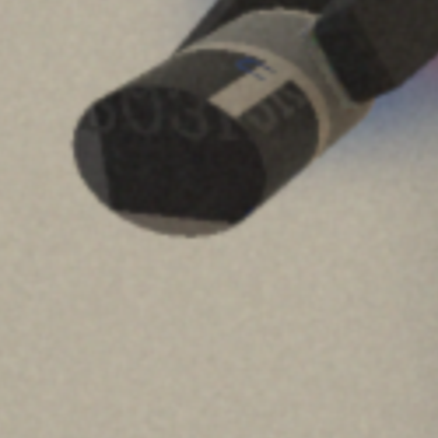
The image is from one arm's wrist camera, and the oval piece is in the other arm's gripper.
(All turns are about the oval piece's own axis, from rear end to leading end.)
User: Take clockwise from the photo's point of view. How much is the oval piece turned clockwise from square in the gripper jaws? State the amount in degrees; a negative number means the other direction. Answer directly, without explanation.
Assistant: +24
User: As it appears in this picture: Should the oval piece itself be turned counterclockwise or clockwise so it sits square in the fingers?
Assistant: counterclockwise
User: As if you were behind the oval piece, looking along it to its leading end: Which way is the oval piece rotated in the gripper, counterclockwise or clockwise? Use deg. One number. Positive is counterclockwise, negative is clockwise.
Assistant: +24
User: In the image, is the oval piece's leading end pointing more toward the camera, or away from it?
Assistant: toward
